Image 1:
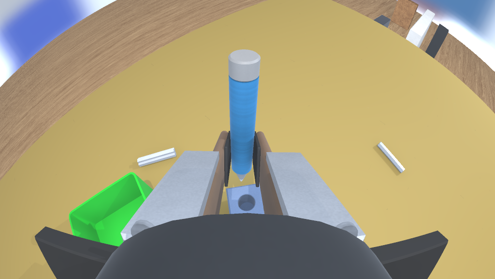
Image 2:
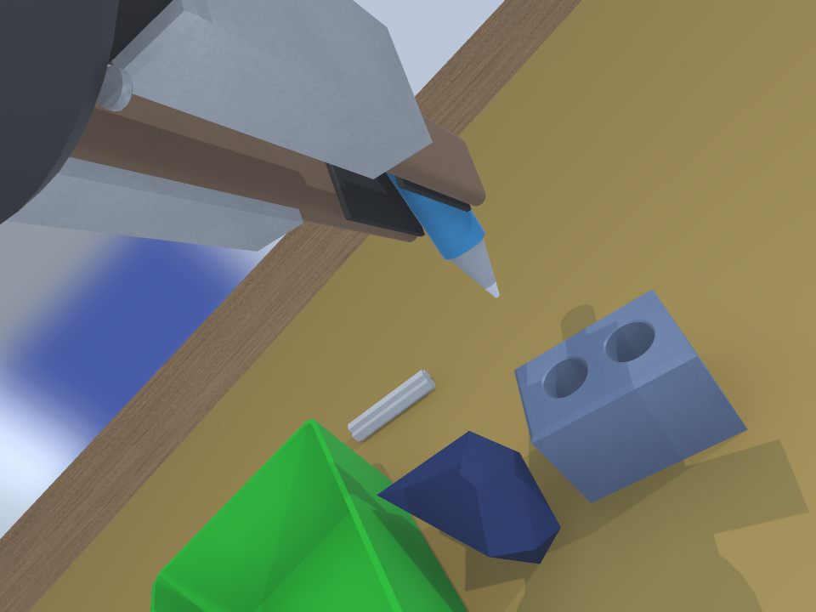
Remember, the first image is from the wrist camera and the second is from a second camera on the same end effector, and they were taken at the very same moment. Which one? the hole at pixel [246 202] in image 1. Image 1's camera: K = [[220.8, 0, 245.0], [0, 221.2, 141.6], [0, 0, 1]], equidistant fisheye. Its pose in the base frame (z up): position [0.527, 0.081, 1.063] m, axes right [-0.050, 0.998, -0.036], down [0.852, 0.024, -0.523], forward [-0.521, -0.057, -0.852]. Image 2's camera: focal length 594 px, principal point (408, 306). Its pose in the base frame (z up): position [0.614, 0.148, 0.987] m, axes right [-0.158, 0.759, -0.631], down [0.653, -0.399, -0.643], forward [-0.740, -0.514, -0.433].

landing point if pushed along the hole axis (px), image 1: (243, 193)
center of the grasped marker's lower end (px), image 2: (497, 296)
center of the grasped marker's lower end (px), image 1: (241, 180)
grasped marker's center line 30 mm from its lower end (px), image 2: (451, 226)
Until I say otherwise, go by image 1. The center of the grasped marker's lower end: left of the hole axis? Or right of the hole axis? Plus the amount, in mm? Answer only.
left, 2.0 mm
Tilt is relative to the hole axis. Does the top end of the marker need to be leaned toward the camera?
Yes
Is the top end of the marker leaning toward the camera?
No
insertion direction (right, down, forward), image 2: [0.63, 0.64, 0.43]
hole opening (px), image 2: (564, 376)
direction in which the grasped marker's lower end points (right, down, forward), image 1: [-0.03, 0.66, 0.75]
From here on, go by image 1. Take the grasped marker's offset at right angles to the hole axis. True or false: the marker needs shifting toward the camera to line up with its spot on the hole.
True
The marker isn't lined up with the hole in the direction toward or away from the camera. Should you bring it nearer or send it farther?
Nearer
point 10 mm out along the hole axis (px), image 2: (549, 359)
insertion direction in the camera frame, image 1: [0.04, 0.52, 0.85]
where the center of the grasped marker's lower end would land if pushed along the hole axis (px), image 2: (554, 361)
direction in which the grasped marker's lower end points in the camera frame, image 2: [0.55, 0.77, 0.32]
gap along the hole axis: 37.5 mm
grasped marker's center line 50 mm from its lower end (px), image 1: (242, 143)
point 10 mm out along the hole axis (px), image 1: (246, 199)
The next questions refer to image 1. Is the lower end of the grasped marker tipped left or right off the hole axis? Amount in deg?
left, 4.8 deg
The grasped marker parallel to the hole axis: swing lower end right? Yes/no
yes
